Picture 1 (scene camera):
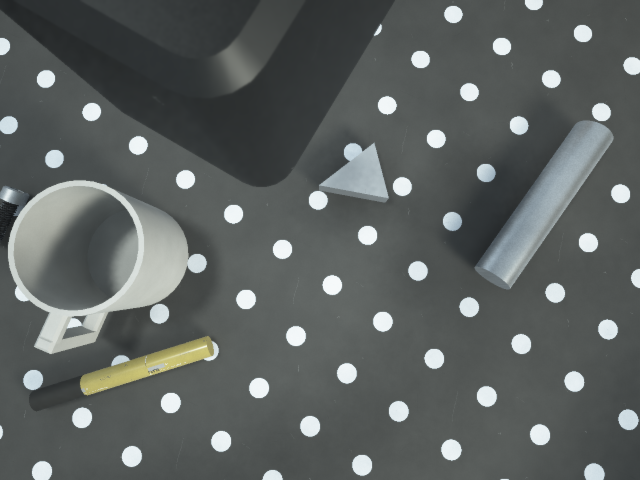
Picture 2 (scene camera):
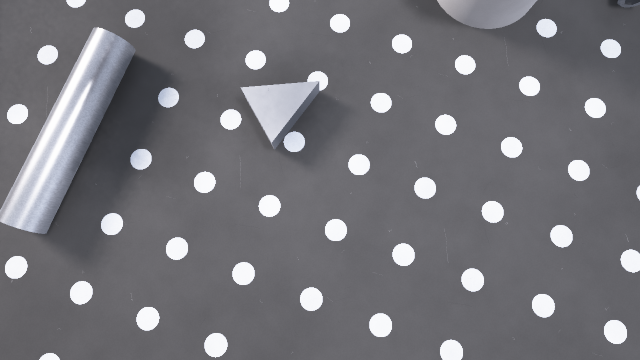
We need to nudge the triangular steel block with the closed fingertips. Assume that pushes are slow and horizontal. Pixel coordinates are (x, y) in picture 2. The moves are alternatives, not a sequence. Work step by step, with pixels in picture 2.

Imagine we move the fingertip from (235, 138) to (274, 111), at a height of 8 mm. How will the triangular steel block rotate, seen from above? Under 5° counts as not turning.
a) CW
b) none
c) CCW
Center of mass: (278, 108)
The line of the push goes through the center of mass.
That leaves almost no lever to turn it.
Answer: b

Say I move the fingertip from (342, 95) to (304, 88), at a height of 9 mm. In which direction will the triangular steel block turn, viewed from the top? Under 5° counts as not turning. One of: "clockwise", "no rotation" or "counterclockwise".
Center of mass: (278, 108)
Looking along the push, its line passes 19 mm right of the center of mass.
Pushing on the right turns it counterclockwise.
Answer: counterclockwise

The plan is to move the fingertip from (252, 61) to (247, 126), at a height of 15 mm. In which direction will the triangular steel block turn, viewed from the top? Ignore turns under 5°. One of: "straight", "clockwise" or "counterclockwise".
Center of mass: (278, 108)
Looking along the push, its line passes 20 mm right of the center of mass.
Pushing on the right turns it counterclockwise.
Answer: counterclockwise

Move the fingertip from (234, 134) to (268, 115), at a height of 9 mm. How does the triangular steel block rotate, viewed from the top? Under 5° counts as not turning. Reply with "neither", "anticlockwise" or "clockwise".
Center of mass: (278, 108)
Looking along the push, its line passes 1 mm right of the center of mass.
That leaves almost no lever to turn it.
Answer: neither
